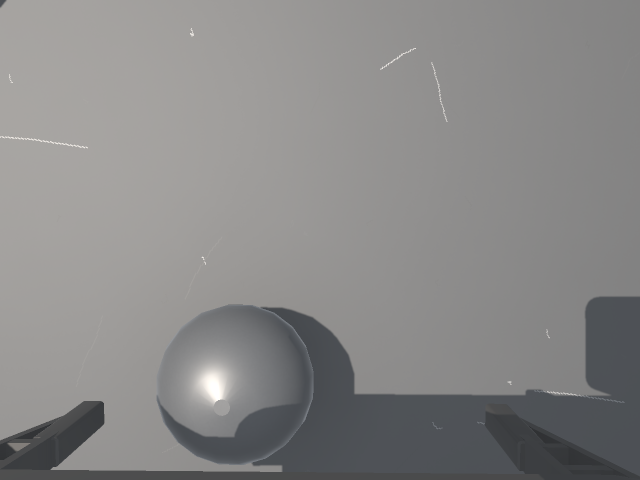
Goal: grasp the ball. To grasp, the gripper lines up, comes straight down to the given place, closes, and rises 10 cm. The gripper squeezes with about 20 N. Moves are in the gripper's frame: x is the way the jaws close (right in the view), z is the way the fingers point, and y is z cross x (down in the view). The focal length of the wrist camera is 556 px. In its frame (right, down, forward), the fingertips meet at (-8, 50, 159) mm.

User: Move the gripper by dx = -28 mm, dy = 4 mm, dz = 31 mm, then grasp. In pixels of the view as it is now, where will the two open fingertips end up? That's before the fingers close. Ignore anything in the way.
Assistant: (61, 394) and (378, 396)

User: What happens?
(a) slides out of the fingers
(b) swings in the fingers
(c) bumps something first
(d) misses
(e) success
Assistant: e
